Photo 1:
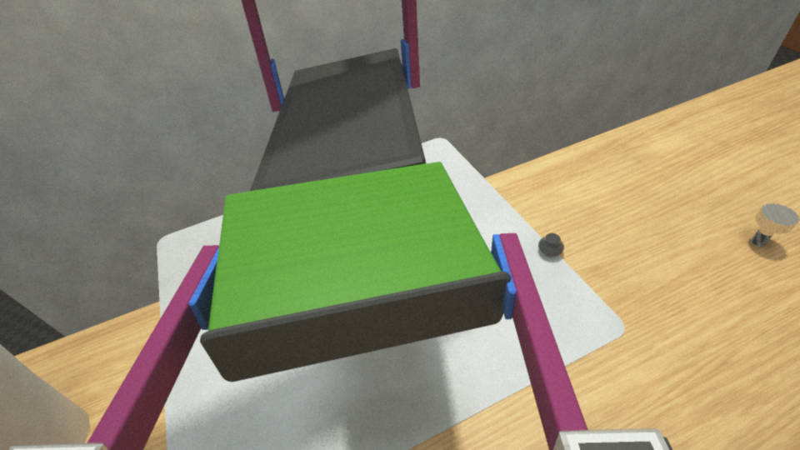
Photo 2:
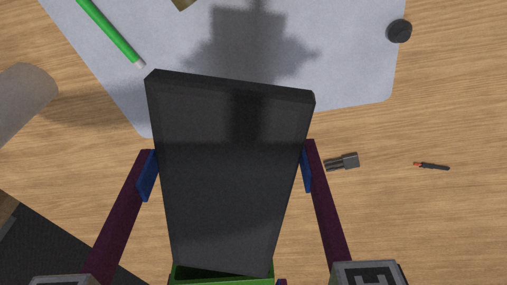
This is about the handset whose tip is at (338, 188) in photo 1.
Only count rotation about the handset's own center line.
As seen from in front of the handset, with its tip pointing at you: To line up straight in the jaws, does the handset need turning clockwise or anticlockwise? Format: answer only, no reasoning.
clockwise

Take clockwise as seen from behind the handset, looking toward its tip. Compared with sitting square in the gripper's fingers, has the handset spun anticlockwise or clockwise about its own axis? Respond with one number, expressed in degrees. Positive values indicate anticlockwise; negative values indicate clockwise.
-7

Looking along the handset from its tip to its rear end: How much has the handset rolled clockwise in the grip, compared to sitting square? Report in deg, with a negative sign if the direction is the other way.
-7

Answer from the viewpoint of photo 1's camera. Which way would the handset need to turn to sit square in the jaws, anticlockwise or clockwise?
clockwise
